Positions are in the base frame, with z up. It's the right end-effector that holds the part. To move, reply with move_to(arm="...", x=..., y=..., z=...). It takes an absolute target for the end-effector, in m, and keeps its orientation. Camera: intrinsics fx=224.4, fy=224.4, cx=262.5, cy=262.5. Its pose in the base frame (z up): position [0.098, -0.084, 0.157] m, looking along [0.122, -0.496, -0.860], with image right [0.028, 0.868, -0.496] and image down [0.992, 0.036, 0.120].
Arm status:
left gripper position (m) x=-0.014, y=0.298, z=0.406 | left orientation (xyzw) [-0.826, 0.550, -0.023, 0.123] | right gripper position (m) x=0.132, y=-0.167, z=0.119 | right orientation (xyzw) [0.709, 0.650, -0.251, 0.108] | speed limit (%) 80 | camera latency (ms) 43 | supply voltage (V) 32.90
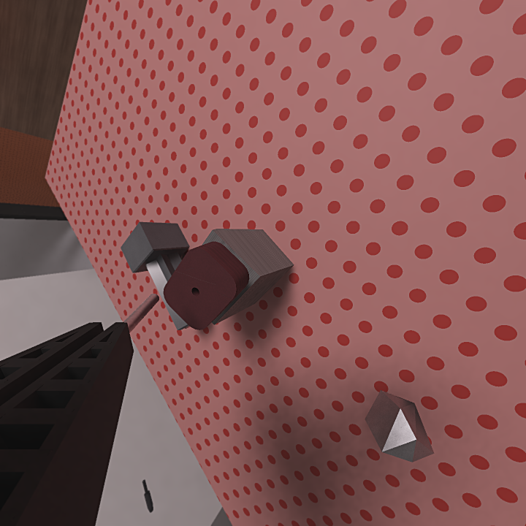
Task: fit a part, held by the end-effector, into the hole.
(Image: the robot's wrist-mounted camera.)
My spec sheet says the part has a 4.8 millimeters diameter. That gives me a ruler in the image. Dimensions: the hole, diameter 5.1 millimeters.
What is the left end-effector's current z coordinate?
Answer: 0.406
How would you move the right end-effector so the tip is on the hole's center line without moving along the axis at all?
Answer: move_to(arm="right", x=0.136, y=-0.158, z=0.117)
